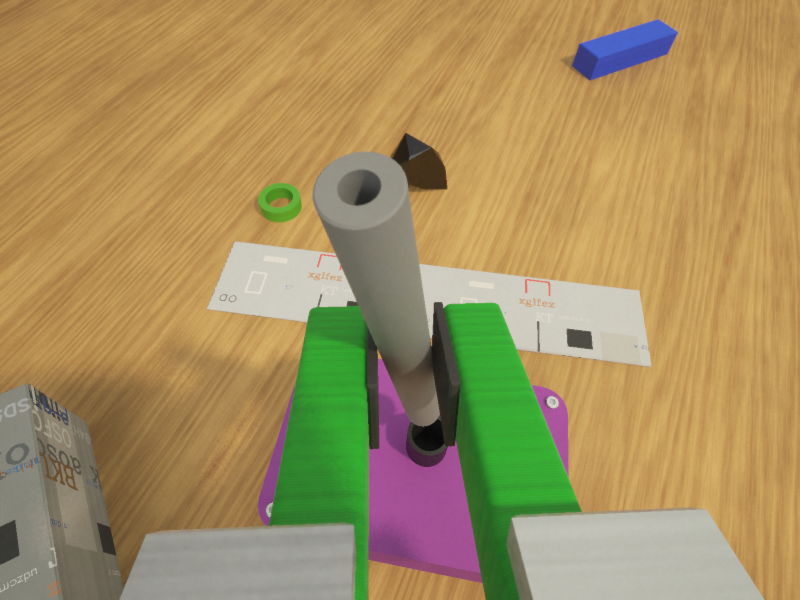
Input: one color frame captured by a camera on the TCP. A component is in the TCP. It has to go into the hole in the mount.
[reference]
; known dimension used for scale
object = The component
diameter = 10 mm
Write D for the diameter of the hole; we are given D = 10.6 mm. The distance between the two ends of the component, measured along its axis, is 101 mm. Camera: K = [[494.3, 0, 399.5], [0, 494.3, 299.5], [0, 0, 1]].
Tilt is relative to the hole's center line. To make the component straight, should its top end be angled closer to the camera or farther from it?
It should be angled farther from the camera.
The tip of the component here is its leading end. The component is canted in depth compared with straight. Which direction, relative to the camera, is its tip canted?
Away from the camera
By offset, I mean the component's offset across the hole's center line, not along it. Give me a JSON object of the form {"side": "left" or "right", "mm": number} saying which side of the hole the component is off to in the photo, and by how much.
{"side": "left", "mm": 3}
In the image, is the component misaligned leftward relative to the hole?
Yes
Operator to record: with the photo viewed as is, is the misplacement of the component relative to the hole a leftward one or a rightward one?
Leftward
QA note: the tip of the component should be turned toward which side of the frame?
Left
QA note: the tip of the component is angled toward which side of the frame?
Right
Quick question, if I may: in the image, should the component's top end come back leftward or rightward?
It should come back 6° rightward.
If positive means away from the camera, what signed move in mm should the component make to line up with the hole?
-3 mm
